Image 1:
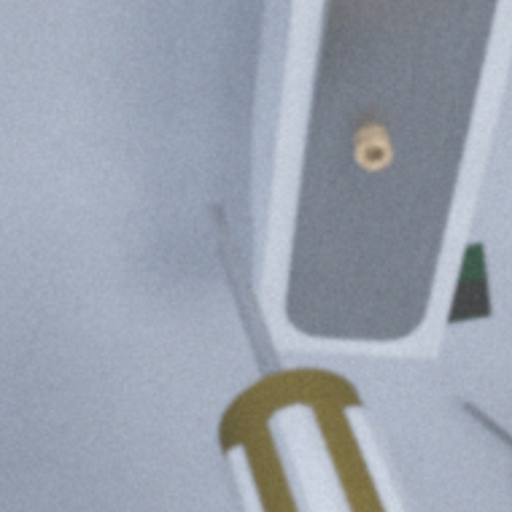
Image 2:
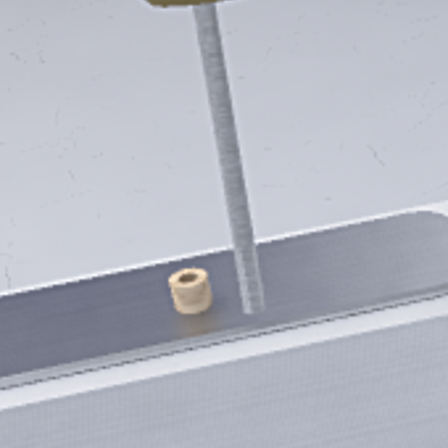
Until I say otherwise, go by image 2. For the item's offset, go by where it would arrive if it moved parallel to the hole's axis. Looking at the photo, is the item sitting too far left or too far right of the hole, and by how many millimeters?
Too far right, 8.7 mm

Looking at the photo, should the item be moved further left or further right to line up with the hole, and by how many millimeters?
Further left, 8.7 mm

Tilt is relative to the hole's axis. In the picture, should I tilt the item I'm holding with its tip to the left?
No

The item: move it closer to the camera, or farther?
Farther

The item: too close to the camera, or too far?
Too close

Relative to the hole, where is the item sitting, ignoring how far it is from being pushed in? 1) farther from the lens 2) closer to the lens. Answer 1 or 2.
2

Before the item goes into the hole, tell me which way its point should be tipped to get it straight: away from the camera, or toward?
Away

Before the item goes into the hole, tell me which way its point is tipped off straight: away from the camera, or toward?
Toward

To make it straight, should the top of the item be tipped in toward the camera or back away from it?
It should be tipped 13 degrees in toward the camera.
